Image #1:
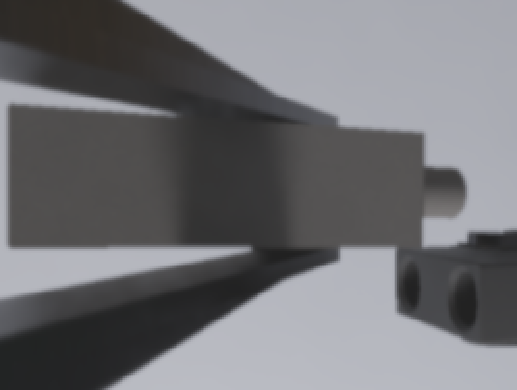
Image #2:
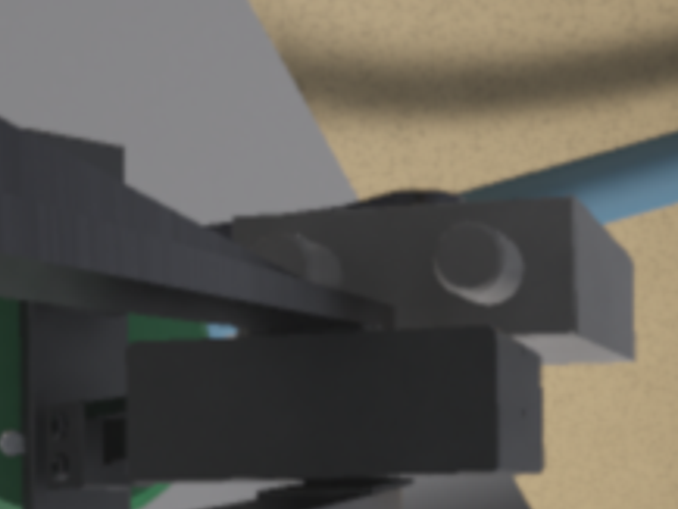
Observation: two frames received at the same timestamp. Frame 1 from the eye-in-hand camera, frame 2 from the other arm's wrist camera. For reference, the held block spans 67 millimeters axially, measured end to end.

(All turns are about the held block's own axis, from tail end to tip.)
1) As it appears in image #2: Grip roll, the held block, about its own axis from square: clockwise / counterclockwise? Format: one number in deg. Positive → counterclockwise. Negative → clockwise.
-1
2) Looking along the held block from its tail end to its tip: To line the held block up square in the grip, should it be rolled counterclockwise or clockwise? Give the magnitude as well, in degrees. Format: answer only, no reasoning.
1 degree clockwise
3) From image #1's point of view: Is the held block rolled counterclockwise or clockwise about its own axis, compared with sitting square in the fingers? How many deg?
1 degree counterclockwise
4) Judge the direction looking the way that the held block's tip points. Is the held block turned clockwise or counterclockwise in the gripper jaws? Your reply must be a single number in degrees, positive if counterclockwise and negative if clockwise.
1
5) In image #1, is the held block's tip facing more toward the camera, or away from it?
away
